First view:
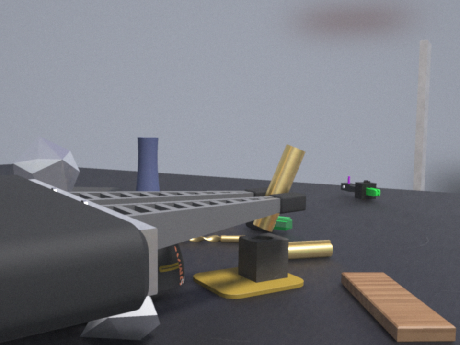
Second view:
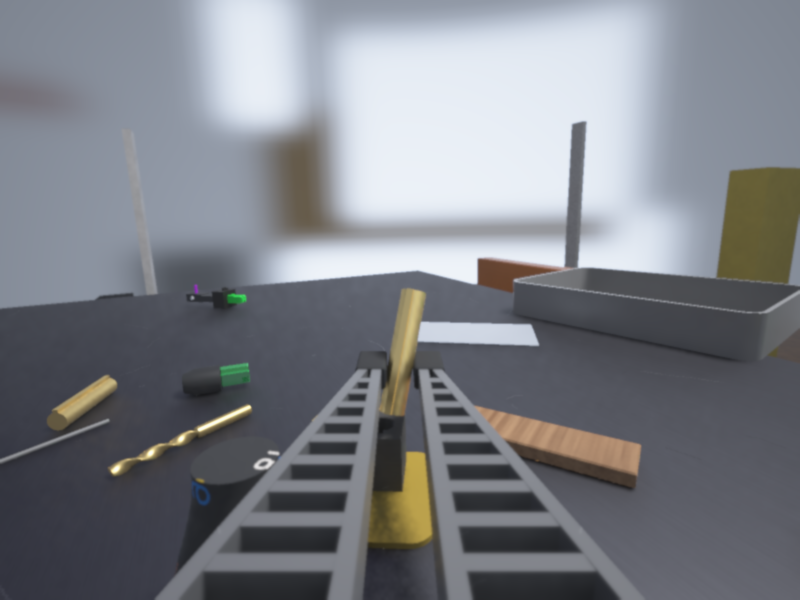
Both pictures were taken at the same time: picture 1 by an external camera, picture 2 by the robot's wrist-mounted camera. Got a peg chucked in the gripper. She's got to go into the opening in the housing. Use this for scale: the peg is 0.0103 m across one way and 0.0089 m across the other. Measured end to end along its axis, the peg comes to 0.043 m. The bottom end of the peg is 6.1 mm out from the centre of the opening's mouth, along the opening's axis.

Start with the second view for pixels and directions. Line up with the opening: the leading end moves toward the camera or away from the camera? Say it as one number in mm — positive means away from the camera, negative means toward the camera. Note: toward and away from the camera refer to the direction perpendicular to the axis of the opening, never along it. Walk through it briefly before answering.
The second view: leading end at (391, 412), opening at (380, 423)
The first view: leading end at (263, 227), opening at (263, 237)
Let g be the gap along the axis, d the offset away from the second view's camera, and s the offset to the right in the second view
s ≈ 4.3 mm
In the second view it looks 3.4 mm out along the axis: 0.88 g + 0.47 d - 0.01 s = 3.4
In the first view it looks 0.0 mm across the axis (right is positive): 0.73 d + 0.68 s = 0.0
Solving: g = 6.1 mm, d = -4.0 mm
So: 4.0
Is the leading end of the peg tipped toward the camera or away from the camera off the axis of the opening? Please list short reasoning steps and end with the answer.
If it were straight, the peg would be seen about 63° from end-on
It's seen about 81° from end-on
Its tail end leans 81 - 63 = 18° away from the camera, so its leading end points toward the camera
So: Toward
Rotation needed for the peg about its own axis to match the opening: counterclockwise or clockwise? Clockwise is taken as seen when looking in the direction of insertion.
Counterclockwise
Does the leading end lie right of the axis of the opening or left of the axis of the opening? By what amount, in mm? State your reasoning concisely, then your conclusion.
Leading end at (391, 412), opening at (380, 423)
Gap along the axis ≈ 6.1 mm
Pushed straight in, it lands at (392, 428)
Its miss has a component of 12.2 px right
Scale that way ≈ 2.82 px/mm
Offset = 12.2 / 2.82 = 4.3 mm
So: Right, 4.3 mm
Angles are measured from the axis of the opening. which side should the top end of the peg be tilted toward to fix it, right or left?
left
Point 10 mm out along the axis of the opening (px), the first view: (264, 218)
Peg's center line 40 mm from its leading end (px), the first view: (294, 154)
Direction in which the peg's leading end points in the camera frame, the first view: [-0.38, 0.92, 0.06]
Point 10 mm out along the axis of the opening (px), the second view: (378, 397)
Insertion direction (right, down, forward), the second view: [0.03, 0.98, 0.20]
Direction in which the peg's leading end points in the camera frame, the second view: [-0.18, 0.98, -0.10]
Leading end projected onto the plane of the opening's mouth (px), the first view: (263, 239)
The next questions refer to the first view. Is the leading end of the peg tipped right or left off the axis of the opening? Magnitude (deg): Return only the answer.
Left, 21 degrees
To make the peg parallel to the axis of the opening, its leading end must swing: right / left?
Right
